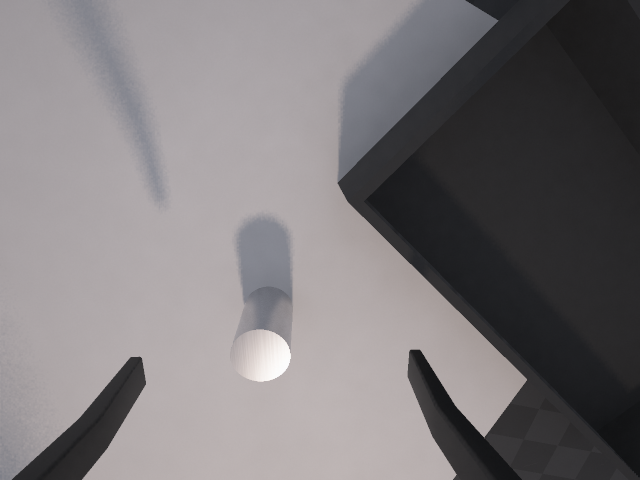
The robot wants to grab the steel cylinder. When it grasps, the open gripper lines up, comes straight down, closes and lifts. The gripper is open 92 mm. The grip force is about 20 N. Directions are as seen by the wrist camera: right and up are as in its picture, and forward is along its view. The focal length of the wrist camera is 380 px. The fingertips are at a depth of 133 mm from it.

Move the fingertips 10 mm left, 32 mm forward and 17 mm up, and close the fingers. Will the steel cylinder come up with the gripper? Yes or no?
No
